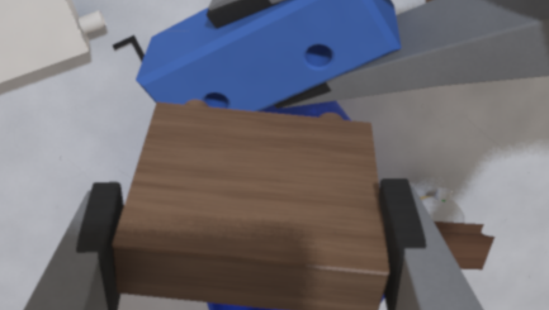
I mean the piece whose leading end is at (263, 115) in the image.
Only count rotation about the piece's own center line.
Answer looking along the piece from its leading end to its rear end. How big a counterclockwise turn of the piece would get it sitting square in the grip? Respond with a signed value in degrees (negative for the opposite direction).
-4
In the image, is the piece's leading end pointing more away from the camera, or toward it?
away
